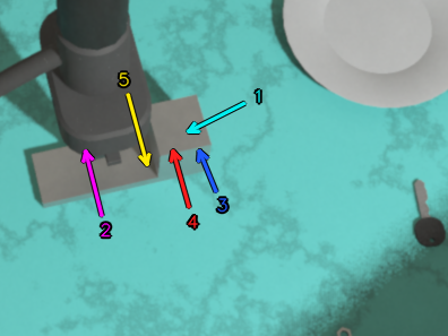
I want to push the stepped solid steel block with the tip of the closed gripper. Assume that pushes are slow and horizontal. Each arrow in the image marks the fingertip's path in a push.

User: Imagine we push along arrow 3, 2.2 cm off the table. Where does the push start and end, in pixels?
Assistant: From (215, 191) to (199, 151)

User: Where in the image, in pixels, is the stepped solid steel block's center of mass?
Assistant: (151, 148)

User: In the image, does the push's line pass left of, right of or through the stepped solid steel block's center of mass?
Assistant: Right of it

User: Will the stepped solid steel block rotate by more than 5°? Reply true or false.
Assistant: true
